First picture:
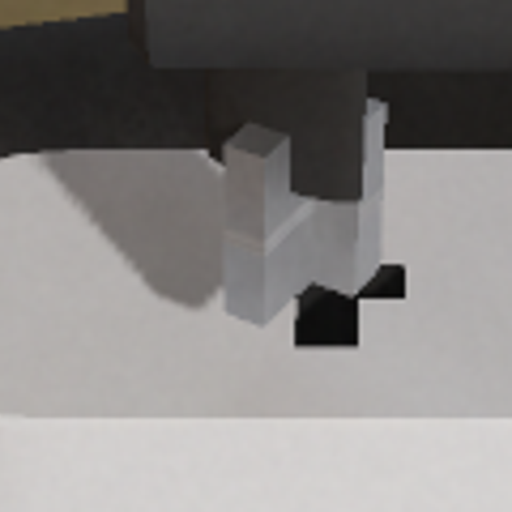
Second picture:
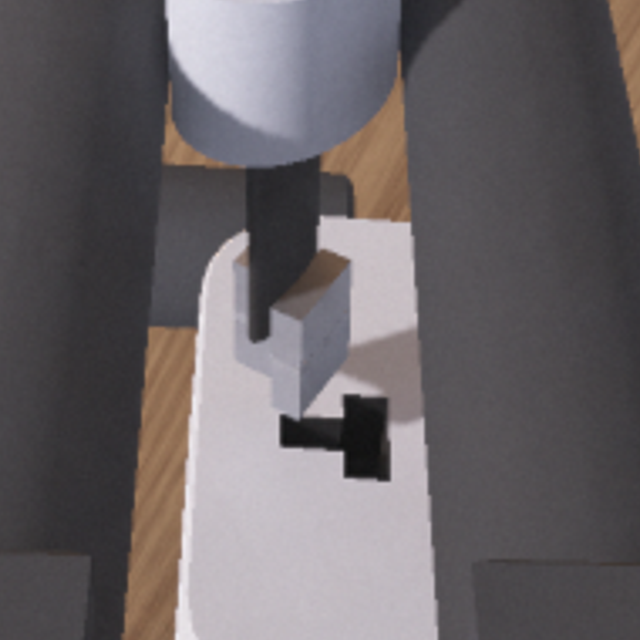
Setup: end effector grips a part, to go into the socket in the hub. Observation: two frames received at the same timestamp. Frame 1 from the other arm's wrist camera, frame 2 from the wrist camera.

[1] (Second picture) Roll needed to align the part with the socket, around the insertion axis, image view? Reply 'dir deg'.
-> ccw 30
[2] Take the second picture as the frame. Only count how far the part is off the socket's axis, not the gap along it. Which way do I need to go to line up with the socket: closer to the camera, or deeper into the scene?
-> Closer to the camera.
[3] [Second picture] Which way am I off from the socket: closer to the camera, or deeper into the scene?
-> Deeper into the scene.
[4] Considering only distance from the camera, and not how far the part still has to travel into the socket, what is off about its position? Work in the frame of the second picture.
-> It is too far from the camera
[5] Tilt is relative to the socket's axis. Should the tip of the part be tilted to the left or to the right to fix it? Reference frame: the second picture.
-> The tip should be tilted to the left.
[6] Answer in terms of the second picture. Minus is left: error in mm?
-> -4 mm
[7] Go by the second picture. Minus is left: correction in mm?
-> 4 mm
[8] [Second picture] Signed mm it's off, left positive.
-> 4 mm
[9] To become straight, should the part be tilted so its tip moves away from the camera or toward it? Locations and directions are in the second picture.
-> It should be tilted so its tip moves toward the camera.
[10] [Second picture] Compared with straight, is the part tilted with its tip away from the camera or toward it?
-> It's tilted with its tip away from the camera.
